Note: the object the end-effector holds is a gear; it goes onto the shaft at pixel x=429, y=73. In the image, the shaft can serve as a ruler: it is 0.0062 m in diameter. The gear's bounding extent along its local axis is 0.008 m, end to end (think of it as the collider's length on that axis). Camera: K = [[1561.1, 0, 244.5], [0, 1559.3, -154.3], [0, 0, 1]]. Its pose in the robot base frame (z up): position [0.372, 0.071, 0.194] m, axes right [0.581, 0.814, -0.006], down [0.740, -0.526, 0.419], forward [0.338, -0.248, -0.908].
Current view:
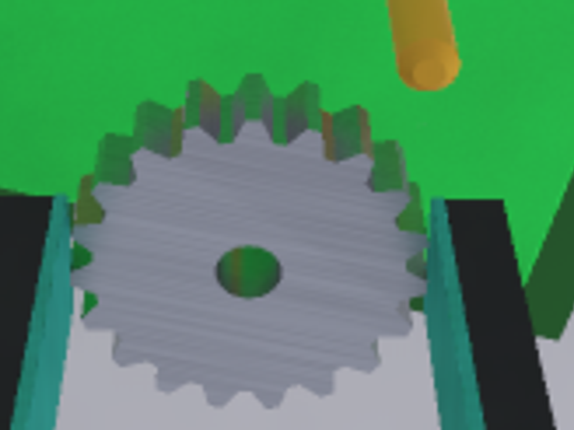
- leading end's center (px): (248, 219)
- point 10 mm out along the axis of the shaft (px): (441, 133)
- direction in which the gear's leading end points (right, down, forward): [0.01, -0.42, 0.91]
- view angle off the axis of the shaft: 34°
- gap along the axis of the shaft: 1.1 mm
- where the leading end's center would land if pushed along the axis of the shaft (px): (248, 212)
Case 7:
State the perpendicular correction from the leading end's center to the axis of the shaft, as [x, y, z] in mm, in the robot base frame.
[-3.5, 24.1, 0.0]
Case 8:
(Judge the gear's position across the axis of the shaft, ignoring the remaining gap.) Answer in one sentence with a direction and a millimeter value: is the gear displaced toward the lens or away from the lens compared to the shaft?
It is displaced 15.2 mm away from the lens.
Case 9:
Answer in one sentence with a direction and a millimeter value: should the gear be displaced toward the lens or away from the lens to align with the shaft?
It should be displaced 15.2 mm toward the lens.
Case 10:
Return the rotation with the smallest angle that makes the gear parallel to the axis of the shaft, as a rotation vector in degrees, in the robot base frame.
[0, 0, 0]
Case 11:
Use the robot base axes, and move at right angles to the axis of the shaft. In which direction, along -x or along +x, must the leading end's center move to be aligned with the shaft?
-x
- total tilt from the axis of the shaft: 0°
